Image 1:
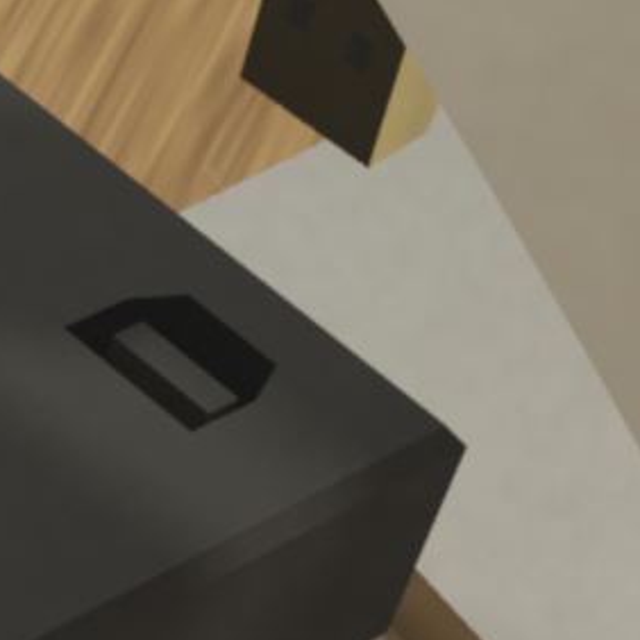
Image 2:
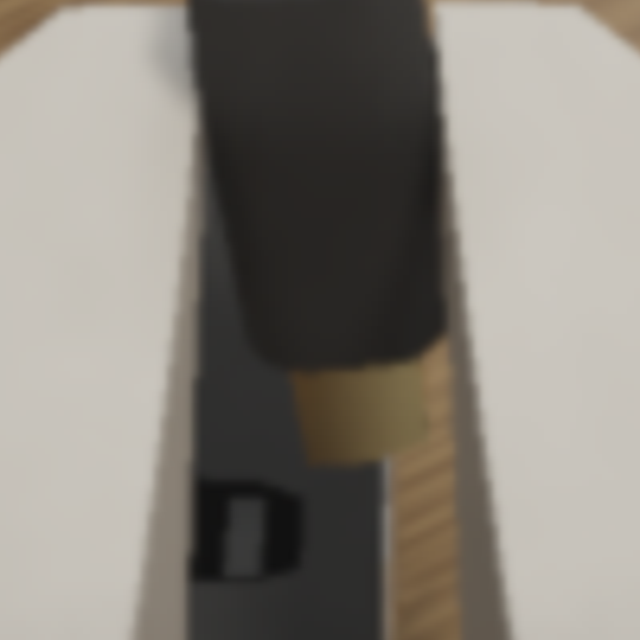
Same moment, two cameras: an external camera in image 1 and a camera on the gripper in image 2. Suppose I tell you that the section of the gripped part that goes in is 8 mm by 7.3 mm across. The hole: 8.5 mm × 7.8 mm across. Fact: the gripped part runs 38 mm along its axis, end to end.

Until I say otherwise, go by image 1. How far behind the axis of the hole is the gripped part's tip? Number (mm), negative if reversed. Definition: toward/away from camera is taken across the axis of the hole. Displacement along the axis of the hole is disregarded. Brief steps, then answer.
Image 1: tip at [350, 97], hole at [180, 354]
Image 2: tip at [367, 413], hole at [244, 530]
Let g be the gap along the axis, d the offset away from image 1's camera, and s the offset to the right in image 1
s ≈ 3.2 mm
In image 1 it looks 14.1 mm out along the axis: 0.81 g + 0.59 d - 0.01 s = 14.1
In image 2 it looks 8.0 mm across the axis (right is positive): 0.92 d + 0.39 s = 8.0
Solving: g = 12.1 mm, d = 7.3 mm
Final answer: 7.3

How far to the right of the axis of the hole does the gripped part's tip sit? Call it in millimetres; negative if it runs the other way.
3.2

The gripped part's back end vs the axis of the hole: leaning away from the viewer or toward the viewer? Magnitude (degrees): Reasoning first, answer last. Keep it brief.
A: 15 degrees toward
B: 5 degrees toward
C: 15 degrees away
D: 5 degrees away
If it were straight, the gripped part would be seen about 58° from end-on
It's seen about 53° from end-on
Its back end leans 58 - 53 = 5° toward the viewer, so its tip points away from the viewer
Final answer: B

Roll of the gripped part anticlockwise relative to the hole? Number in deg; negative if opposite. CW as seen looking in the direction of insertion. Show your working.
Across its tip, its midline runs from [286, 52] to [415, 143]
Matched to the hole, that would run from [288, 51] to [413, 144]
So it's rolled about 2° anticlockwise
Final answer: 2

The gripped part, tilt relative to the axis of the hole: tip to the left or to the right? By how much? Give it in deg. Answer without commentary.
Right, 3 degrees
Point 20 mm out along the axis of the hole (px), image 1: [306, 15]
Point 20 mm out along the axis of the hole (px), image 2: [233, 336]
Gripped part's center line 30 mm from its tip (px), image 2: [313, 40]
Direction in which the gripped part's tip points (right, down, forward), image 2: [0.12, 0.82, 0.56]
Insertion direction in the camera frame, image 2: [0.01, 0.82, 0.57]
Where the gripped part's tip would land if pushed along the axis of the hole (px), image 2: [364, 525]
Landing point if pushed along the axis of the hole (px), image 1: [274, 295]

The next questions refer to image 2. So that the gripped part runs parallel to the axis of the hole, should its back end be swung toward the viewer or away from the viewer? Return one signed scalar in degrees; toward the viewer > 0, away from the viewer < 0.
1
